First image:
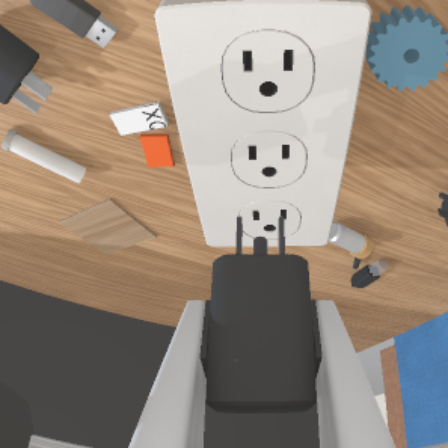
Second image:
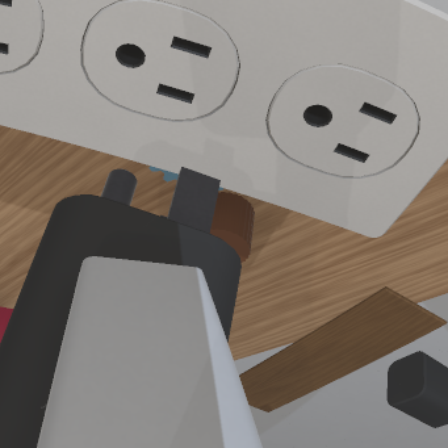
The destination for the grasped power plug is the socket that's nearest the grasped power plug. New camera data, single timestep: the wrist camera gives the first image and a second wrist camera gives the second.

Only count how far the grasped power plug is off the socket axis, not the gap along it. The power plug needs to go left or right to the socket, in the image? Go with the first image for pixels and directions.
Right
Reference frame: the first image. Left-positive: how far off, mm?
3 mm
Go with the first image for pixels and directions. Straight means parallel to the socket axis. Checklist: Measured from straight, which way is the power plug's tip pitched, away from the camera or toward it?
The tip is pitched 2° toward the camera.
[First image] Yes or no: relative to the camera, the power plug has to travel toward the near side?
No
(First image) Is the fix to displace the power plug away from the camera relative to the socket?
Yes
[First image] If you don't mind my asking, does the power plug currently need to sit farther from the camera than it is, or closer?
farther
